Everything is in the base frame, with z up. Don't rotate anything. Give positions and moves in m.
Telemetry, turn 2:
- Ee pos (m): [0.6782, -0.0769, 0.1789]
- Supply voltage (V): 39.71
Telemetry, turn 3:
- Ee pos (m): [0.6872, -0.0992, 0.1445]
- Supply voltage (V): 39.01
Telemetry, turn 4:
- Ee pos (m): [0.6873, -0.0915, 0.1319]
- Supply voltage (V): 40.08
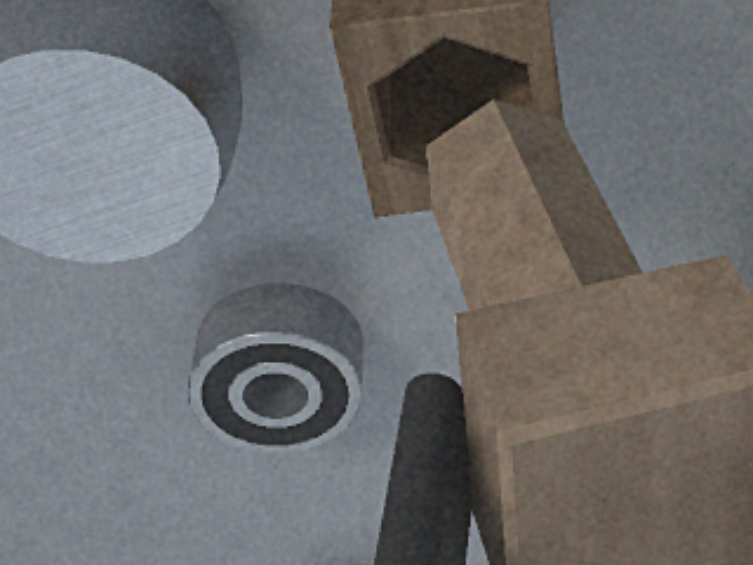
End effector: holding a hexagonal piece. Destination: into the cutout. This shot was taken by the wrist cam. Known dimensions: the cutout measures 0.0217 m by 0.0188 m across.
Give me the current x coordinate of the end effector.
0.6873
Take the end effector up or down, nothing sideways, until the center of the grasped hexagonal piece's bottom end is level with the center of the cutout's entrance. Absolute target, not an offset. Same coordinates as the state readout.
[0.6873, -0.0915, 0.1267]
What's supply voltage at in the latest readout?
40.08 V
